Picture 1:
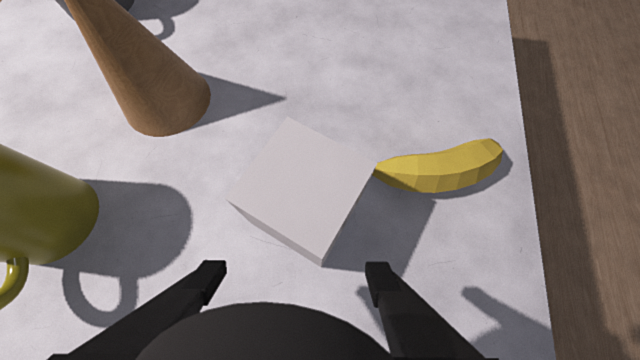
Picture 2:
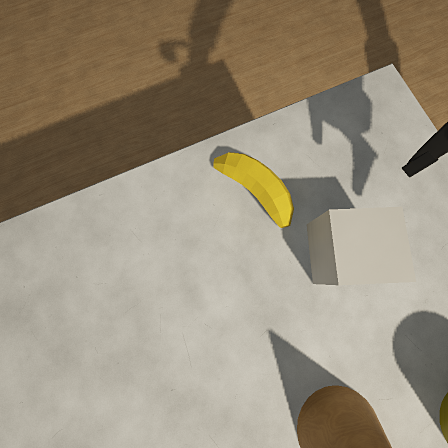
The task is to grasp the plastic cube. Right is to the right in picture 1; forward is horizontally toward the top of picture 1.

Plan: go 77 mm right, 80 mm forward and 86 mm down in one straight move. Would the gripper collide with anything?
Yes.
